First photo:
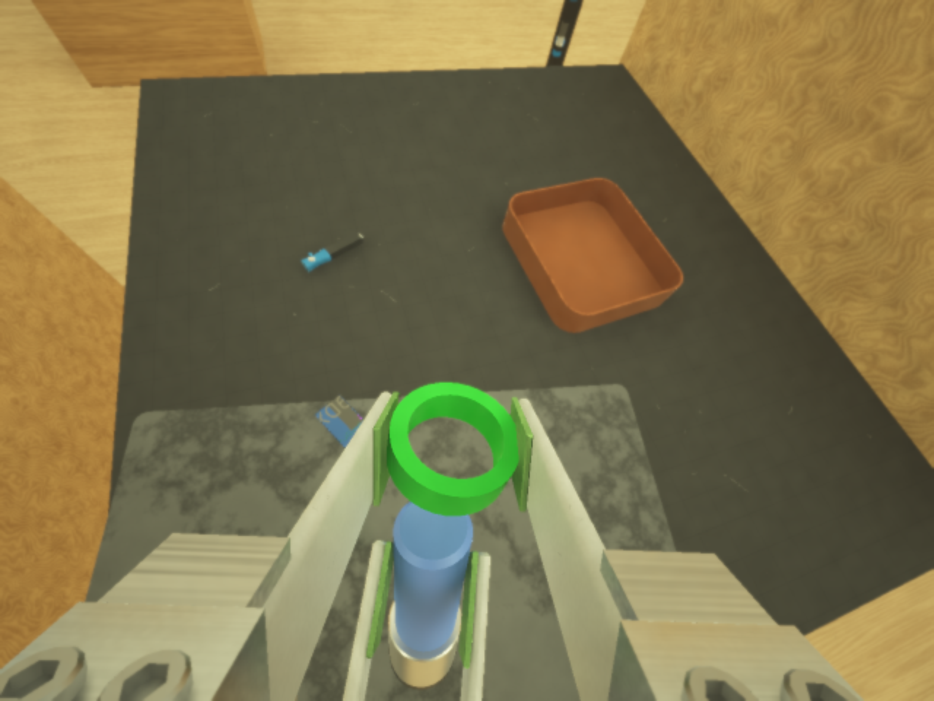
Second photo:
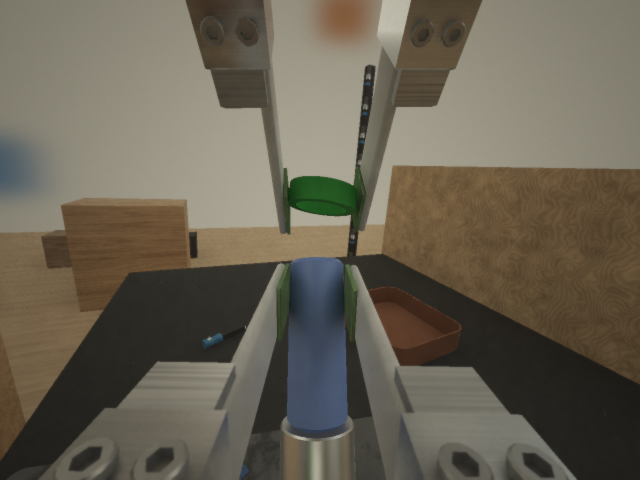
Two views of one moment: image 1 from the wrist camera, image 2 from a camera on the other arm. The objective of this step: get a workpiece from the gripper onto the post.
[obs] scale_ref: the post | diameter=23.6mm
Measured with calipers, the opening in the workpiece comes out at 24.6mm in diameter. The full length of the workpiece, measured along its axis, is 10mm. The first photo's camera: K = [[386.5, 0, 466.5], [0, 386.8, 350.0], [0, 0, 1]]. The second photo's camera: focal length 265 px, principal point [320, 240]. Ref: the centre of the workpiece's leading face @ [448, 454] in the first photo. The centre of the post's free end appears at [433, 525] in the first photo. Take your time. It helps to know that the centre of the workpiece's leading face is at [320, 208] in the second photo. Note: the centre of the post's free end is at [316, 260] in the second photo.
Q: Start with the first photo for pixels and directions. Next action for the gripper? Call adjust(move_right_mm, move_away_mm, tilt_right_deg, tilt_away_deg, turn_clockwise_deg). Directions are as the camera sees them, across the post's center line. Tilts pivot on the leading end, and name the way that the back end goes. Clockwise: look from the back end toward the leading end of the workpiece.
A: adjust(-2.2, -4.5, -8, 8, 0)
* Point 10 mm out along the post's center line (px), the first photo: [435, 505]
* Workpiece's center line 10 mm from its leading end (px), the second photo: [323, 188]
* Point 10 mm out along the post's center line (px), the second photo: [316, 238]
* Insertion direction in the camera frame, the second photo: [0.01, 0.97, -0.23]
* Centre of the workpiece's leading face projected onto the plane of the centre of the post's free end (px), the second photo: [321, 262]
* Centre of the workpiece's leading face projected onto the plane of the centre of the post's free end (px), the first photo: [442, 512]
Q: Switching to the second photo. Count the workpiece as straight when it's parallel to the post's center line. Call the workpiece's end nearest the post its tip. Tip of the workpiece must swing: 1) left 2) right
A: 2
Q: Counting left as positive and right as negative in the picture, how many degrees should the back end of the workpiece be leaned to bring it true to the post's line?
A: 8°
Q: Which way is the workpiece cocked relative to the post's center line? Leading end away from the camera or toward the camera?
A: Away
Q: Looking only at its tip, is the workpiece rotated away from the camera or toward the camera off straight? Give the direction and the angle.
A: Away from the camera, 7°
